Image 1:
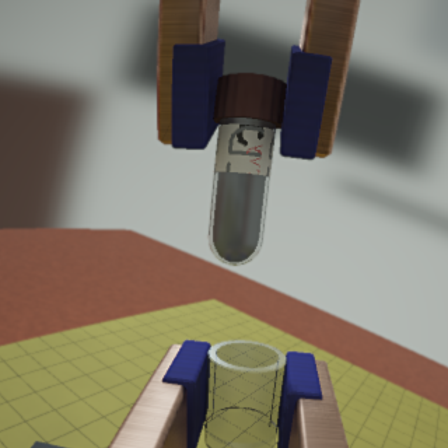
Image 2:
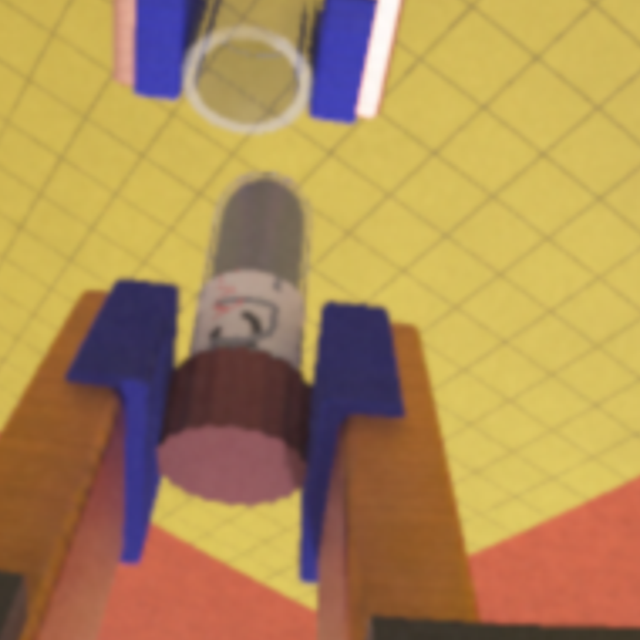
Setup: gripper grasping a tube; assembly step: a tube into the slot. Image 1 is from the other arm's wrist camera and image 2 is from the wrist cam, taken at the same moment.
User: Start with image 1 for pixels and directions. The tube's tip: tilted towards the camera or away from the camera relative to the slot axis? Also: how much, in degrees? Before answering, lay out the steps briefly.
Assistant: Tip at (233, 264)
50 mm back along its center line: (252, 87)
If it were straight, that would be at (253, 87)
The difference has a component of 0.0 px towards the camera
At about 0.94 px/mm, that's 0.0 / 0.94 = 0.0 mm
Its back end leans asin(0.0 / 50) = 0° that way
Answer: 0°
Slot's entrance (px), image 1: (247, 354)
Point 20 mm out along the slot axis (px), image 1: (254, 288)
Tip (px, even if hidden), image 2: (267, 188)
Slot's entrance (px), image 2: (246, 82)
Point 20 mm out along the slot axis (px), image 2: (232, 154)
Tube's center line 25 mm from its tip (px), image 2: (251, 307)
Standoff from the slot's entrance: 26.0 mm
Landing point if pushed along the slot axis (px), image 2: (281, 91)
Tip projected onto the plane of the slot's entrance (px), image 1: (226, 351)
